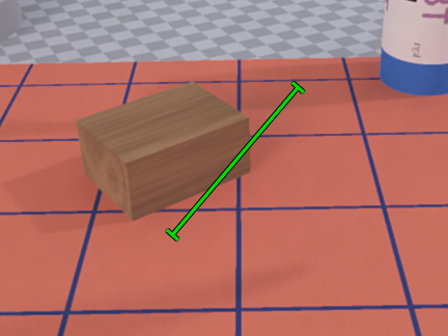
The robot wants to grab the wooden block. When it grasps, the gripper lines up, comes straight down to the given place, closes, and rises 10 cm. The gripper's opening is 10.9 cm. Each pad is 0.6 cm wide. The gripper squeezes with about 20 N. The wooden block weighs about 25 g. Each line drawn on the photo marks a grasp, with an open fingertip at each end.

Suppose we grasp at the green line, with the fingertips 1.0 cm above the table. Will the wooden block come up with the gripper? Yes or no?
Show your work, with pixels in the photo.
Open fingertips: [172, 234] and [298, 87]
Way in: clear.
The fingers overlap it by 1.3 cm from their tips.
They meet a corner or a slope.
That's too steep for friction to hold.
Answer: No
